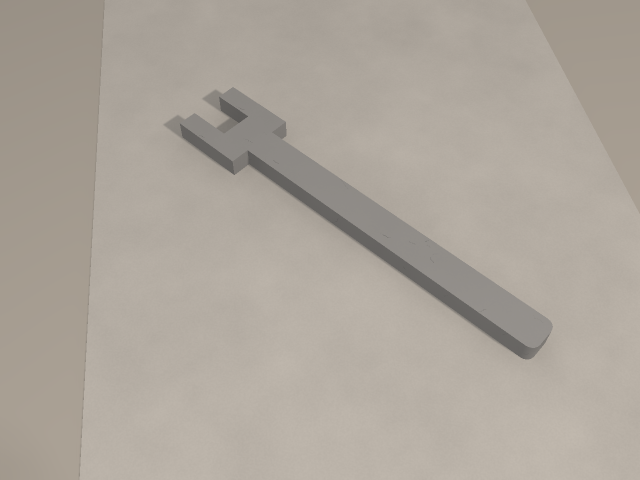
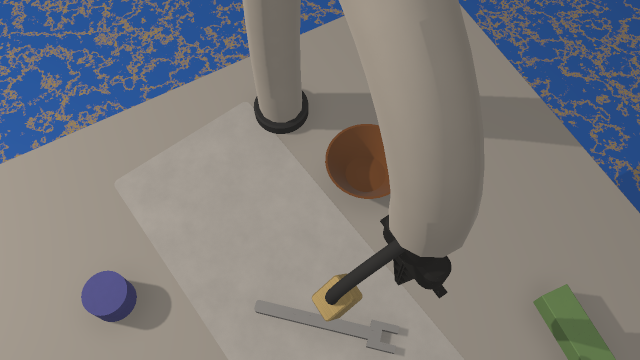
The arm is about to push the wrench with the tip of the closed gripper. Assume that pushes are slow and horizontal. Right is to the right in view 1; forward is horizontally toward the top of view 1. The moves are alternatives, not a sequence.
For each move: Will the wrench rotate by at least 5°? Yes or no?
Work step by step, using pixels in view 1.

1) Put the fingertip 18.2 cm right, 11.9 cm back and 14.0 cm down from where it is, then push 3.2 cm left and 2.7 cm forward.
Center of mass: (339, 203)
Path: (602, 406) to (507, 344)
Looking along the push, its line passes 1.4 cm left of the center of mass.
The fingertip meets that side 40° from head-on, so it slides along it, and the force ends up near the center of mass.
Answer: No

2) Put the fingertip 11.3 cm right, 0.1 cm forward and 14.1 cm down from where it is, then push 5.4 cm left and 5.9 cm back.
Center of mass: (339, 203)
Path: (400, 173) to (285, 274)
Looking along the push, its line passes 0.9 cm left of the center of mass.
Pushing on the left turns it clockwise.
Answer: Yes

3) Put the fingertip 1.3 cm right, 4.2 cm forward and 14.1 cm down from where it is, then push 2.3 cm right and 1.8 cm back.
Center of mass: (339, 203)
Path: (201, 113) to (243, 138)
Looking along the push, its line passes 0.3 cm left of the center of mass.
That leaves almost no lever to turn it.
Answer: No

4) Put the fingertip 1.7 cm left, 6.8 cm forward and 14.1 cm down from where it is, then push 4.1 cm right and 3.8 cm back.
Center of mass: (339, 203)
Path: (151, 80) to (222, 130)
Looking along the push, its line passes 0.4 cm right of the center of mass.
That leaves almost no lever to turn it.
Answer: No
